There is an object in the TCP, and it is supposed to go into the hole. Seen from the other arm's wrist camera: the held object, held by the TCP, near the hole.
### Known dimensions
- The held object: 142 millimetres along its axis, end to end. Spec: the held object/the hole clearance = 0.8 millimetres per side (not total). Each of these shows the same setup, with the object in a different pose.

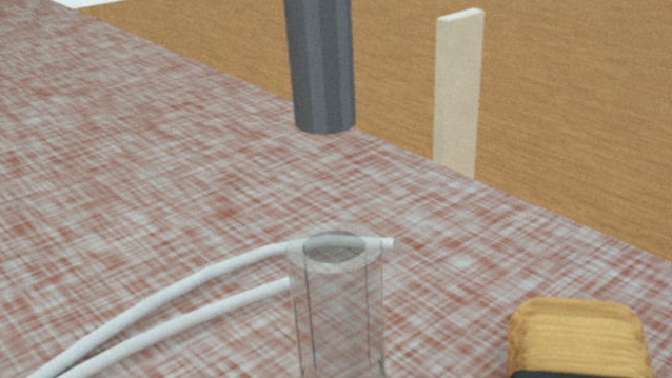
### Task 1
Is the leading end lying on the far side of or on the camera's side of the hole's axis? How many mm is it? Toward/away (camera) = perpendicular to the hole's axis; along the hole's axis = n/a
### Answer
0.0 mm
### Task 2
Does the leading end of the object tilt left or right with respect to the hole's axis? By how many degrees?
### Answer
0.0 degrees
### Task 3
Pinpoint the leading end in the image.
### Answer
(325, 122)
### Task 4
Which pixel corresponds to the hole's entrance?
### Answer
(334, 246)
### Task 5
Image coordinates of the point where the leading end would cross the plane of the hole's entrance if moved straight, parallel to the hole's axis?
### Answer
(334, 246)
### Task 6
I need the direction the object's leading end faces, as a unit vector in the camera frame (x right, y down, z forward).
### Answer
[0.00, 0.82, 0.57]

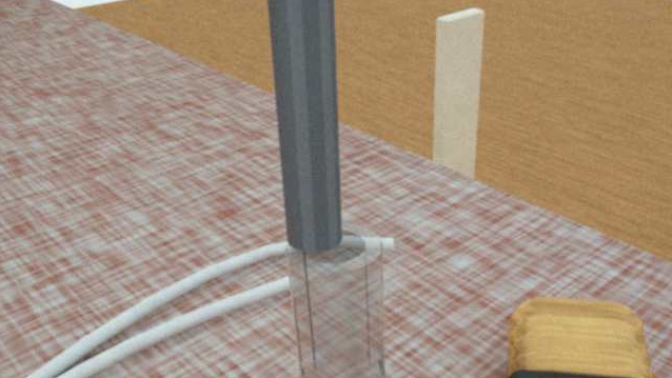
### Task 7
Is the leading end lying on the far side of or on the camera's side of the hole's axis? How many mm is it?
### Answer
0.9 mm to the far side
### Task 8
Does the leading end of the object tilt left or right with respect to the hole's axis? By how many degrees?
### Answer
1.4 degrees left
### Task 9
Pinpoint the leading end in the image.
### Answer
(314, 238)
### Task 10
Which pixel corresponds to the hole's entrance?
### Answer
(334, 246)
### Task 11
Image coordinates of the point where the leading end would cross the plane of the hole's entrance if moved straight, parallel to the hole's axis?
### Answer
(315, 245)
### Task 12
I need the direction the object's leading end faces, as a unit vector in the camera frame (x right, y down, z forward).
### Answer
[-0.02, 0.84, 0.55]

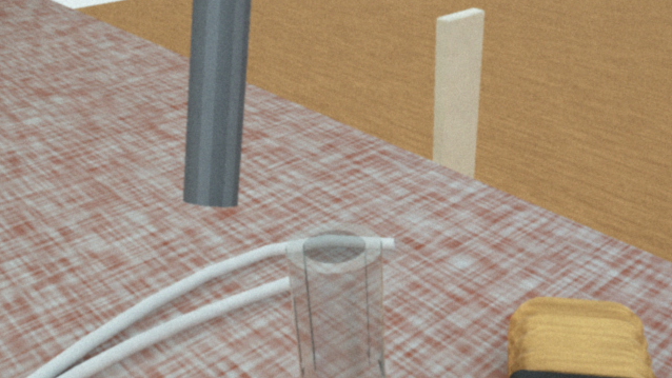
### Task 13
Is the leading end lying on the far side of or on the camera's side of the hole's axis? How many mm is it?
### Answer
13.0 mm to the far side
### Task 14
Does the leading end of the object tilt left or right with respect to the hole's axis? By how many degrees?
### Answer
11.3 degrees left
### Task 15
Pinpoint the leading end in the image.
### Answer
(210, 202)
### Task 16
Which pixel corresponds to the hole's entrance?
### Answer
(334, 246)
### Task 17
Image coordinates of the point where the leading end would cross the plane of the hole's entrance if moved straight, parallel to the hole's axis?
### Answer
(214, 225)
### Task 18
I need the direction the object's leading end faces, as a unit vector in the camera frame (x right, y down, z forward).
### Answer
[-0.12, 0.97, 0.23]

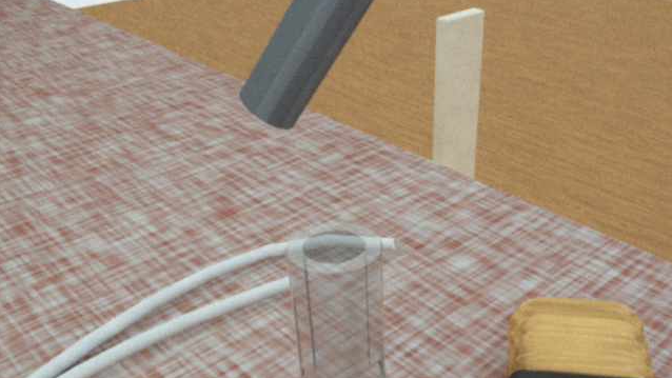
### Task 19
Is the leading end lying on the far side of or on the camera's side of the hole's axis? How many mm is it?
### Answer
2.4 mm to the far side
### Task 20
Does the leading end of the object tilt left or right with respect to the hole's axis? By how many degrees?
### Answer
34.1 degrees left
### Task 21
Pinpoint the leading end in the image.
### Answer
(267, 108)
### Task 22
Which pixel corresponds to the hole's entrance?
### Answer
(334, 246)
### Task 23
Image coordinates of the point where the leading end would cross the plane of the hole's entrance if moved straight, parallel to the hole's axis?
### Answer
(283, 244)
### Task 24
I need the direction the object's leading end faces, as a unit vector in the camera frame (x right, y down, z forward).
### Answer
[-0.57, 0.67, 0.48]

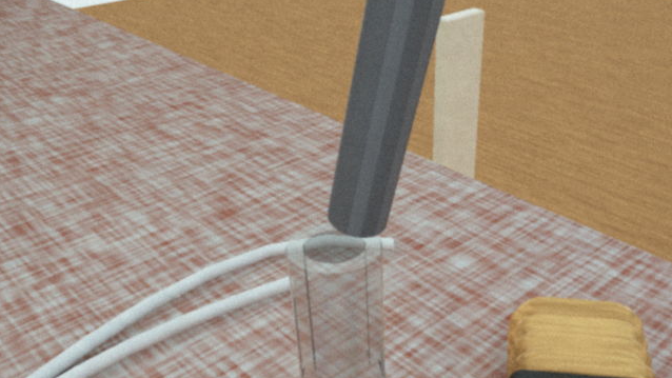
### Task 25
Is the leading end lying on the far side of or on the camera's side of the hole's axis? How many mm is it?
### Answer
8.9 mm to the camera's side
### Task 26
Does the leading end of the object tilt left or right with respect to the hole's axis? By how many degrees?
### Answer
11.6 degrees left
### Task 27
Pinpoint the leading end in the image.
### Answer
(357, 217)
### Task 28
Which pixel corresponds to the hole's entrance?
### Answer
(334, 246)
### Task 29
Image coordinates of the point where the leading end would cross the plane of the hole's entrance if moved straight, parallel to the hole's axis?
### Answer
(359, 270)
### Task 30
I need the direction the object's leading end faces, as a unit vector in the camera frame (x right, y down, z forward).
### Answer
[-0.22, 0.71, 0.67]

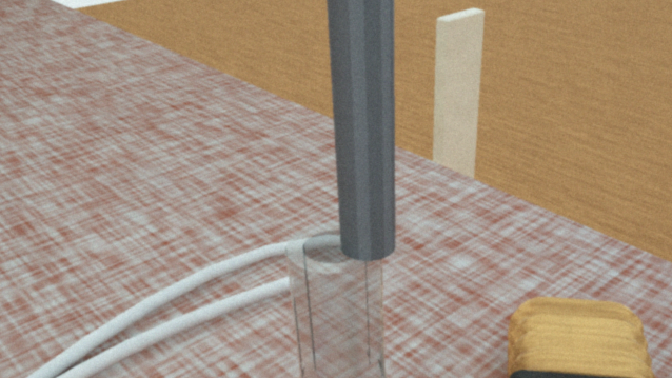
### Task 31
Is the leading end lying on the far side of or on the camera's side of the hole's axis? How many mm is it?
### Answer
1.0 mm to the camera's side
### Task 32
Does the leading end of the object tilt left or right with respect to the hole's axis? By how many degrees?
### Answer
0.2 degrees left
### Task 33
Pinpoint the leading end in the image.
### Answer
(368, 246)
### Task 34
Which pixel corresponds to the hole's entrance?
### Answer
(334, 246)
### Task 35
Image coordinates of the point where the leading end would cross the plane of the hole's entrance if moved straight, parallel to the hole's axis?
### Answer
(368, 247)
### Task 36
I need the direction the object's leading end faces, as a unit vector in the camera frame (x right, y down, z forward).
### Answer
[0.00, 0.83, 0.56]

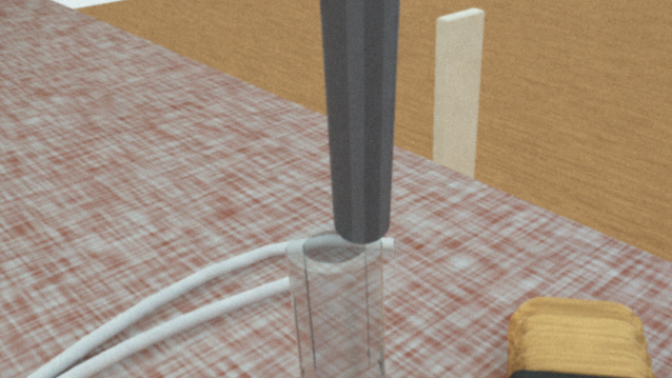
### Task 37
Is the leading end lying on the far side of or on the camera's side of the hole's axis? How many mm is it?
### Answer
1.5 mm to the camera's side
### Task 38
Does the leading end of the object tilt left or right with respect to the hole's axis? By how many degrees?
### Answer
0.6 degrees left
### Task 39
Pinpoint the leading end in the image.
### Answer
(361, 221)
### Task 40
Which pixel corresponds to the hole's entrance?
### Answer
(334, 246)
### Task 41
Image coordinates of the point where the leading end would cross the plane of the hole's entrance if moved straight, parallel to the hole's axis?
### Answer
(363, 248)
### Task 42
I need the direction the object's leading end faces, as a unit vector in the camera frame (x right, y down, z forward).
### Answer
[-0.04, 0.55, 0.83]

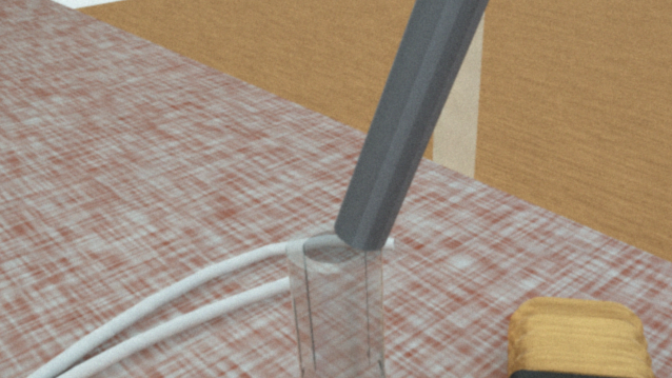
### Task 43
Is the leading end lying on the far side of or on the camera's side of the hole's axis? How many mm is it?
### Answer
0.6 mm to the far side
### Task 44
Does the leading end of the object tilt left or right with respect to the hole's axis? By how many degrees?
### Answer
19.7 degrees left
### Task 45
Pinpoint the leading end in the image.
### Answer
(360, 233)
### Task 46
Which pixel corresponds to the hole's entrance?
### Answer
(334, 246)
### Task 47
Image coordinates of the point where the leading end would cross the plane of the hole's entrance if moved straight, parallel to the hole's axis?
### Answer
(360, 243)
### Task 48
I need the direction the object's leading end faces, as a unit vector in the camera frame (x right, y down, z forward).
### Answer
[-0.34, 0.74, 0.58]
